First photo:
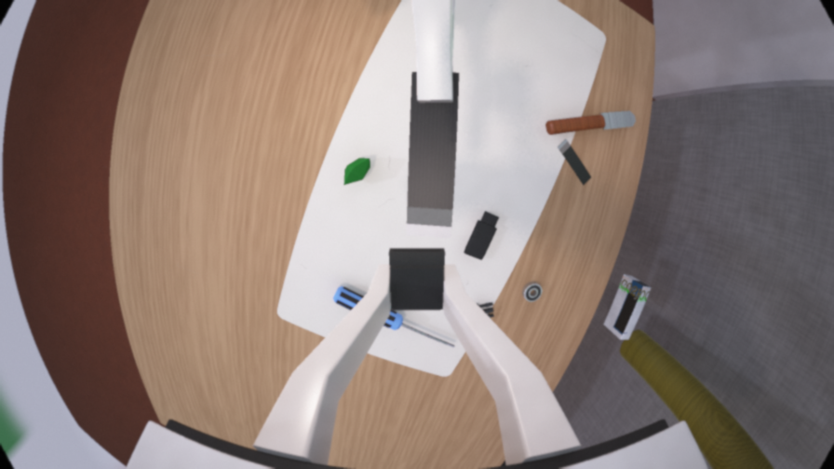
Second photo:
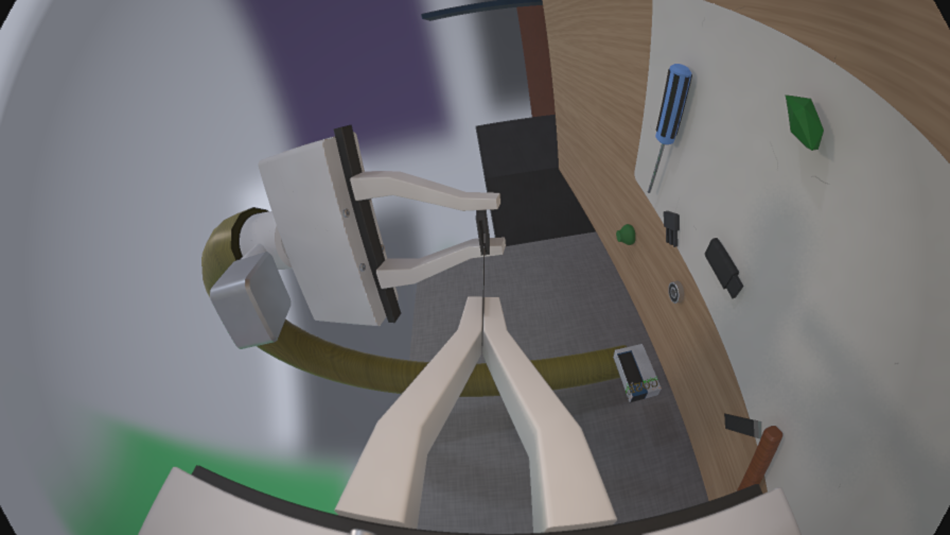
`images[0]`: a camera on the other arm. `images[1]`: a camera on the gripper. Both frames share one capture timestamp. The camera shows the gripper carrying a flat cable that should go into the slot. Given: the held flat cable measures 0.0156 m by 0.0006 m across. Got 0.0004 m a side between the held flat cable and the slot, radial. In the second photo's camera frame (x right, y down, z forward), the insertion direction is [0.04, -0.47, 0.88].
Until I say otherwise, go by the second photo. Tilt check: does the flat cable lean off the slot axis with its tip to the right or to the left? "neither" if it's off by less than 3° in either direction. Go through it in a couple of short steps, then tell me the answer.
Tip at (484, 248)
50 mm back along its center line: (483, 316)
If it were straight, that would be at (482, 312)
The difference has a component of 0.9 px to the right
At about 2.98 px/mm, that's 0.9 / 2.98 = 0.3 mm
Its tail end leans asin(0.3 / 50) = 0° that way
=> neither

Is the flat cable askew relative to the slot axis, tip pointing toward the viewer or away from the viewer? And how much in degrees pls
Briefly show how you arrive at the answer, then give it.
If it were straight, the flat cable would be seen about 25° from end-on
It's seen about 27° from end-on
Its tail end leans 27 - 25 = 2° away from the viewer, so its tip points toward the viewer
=> toward, 2°

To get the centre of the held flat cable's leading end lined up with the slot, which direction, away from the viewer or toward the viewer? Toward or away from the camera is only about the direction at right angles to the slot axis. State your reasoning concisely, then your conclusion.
The second photo: tip at (484, 248), slot at (482, 236)
The first photo: tip at (428, 236), slot at (416, 250)
Let g be the gap along the axis, d the offset away from the second photo's camera, and s the offset to the right in the second photo
s ≈ 0.8 mm
In the second photo it looks 5.5 mm out along the axis: 0.39 g + 0.92 d - 0.01 s = 5.5
In the first photo it looks 4.7 mm out along the axis: 0.94 g - 0.05 d + 0.33 s = 4.7
Solving: g = 4.9 mm, d = 3.9 mm
=> toward

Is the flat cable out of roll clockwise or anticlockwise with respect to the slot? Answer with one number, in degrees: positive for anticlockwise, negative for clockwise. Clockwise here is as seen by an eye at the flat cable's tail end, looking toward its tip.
-9
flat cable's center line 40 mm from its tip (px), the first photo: (433, 118)
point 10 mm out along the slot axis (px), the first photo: (416, 222)
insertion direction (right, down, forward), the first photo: [0.00, 0.96, 0.29]
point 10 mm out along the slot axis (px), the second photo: (482, 245)
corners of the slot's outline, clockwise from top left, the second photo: (479, 220), (482, 220), (486, 252), (483, 252)
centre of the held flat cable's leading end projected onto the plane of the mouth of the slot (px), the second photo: (484, 244)
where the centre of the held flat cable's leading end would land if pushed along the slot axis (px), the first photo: (428, 249)
